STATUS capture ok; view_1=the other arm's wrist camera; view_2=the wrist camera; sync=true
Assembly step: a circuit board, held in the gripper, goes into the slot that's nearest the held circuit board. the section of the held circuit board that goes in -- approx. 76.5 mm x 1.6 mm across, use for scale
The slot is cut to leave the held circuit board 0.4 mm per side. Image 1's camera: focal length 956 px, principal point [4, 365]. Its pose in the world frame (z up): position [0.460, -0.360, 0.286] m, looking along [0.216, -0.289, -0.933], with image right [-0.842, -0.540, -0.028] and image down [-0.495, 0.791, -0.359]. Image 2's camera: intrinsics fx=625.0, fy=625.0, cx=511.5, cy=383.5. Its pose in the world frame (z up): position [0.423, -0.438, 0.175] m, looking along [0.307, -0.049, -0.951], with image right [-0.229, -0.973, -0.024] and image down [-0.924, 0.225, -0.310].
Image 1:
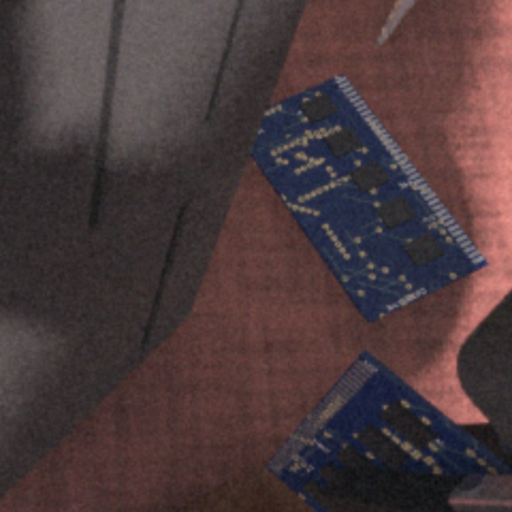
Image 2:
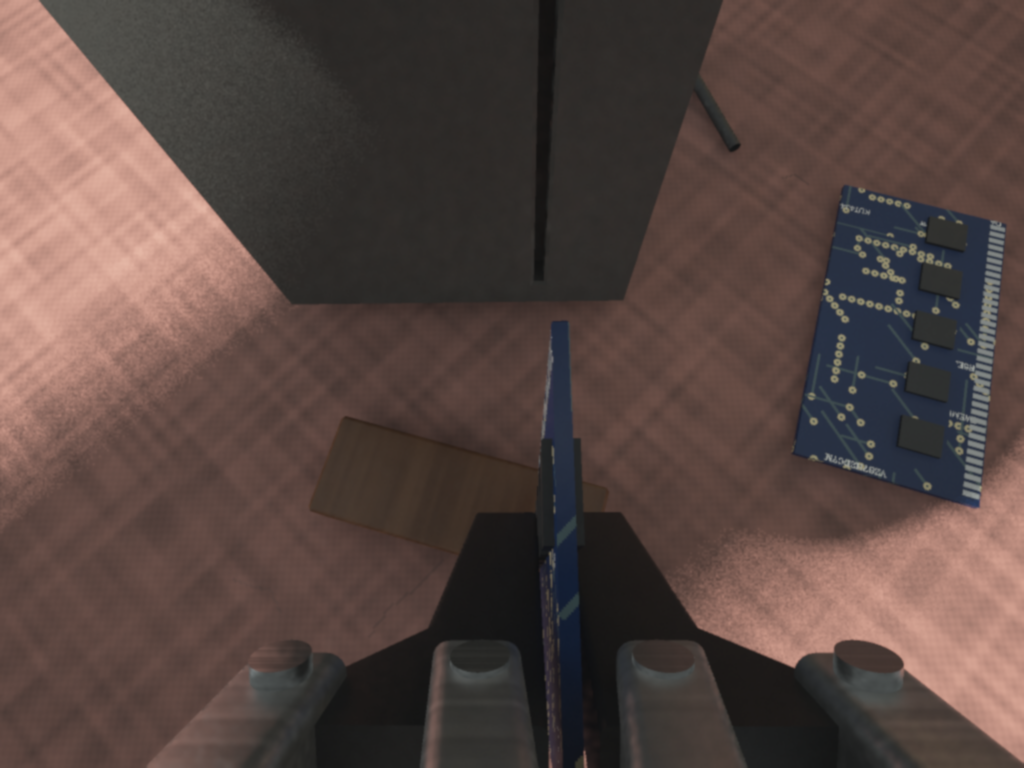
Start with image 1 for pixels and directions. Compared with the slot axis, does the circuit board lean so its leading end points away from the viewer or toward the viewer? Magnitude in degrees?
0.0°
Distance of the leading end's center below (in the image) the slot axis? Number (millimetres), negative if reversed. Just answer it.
0.1
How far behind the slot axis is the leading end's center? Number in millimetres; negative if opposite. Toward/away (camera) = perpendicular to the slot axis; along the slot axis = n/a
0.3
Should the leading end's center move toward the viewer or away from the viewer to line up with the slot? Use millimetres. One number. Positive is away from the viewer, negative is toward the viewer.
-0.3
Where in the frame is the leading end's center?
[306, 417]
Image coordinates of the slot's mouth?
[160, 290]
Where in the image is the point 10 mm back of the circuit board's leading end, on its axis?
[342, 448]
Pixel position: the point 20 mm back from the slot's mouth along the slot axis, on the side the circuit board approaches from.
[226, 347]
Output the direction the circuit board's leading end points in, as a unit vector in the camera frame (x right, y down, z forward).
[-0.70, -0.66, 0.28]
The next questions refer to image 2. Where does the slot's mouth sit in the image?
[542, 178]
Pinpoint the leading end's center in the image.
[547, 425]
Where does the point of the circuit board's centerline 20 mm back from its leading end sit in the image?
[550, 565]
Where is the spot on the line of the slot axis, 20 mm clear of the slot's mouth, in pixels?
[544, 284]
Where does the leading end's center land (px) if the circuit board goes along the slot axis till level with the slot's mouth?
[542, 179]
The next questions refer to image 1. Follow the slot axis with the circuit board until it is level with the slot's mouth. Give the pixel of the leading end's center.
[160, 291]
